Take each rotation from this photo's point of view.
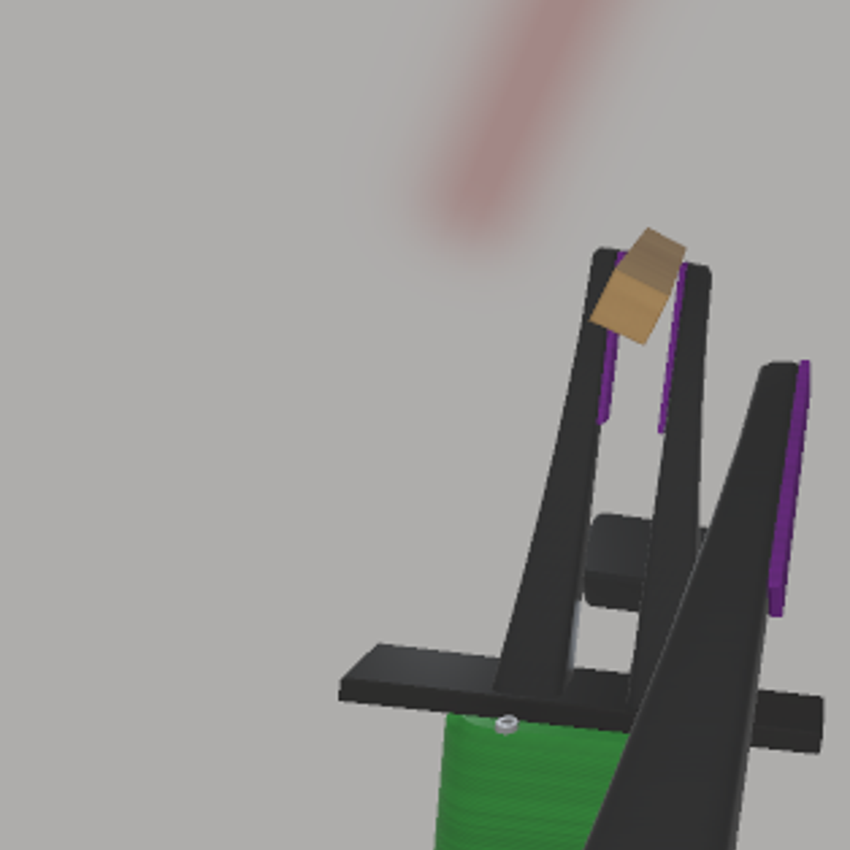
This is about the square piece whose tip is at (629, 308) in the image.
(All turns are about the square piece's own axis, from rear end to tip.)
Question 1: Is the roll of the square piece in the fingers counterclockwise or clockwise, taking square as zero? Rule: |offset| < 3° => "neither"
clockwise
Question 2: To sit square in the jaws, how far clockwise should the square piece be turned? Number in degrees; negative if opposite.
-19
